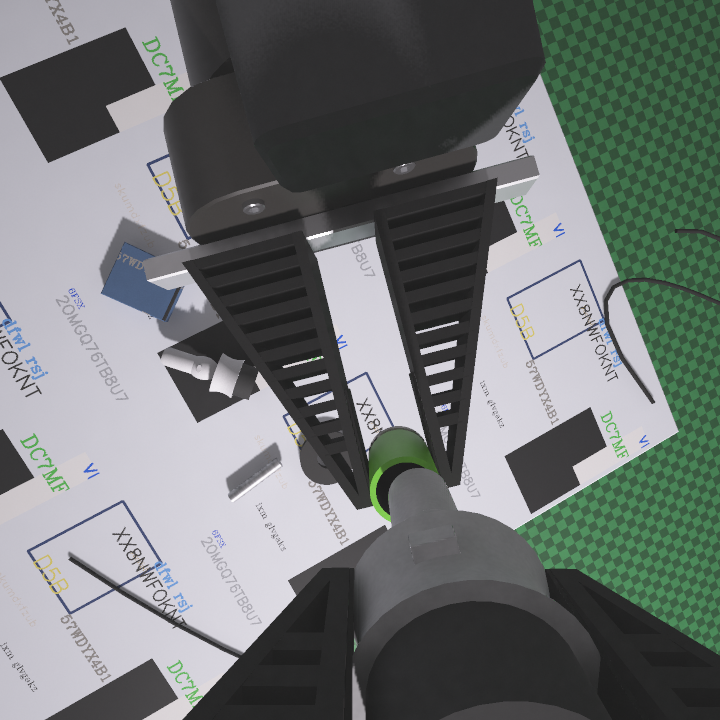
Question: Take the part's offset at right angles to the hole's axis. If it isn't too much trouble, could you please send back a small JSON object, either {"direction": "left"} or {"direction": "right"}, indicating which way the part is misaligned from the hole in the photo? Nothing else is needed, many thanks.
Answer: {"direction": "right"}
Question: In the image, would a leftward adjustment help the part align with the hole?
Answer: Yes
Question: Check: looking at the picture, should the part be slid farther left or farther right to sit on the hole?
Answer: Farther left
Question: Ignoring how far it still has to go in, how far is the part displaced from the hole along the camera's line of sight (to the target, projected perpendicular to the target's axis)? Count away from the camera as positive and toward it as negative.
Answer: +1 mm
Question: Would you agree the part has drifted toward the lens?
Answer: No
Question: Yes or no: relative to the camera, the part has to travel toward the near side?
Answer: Yes
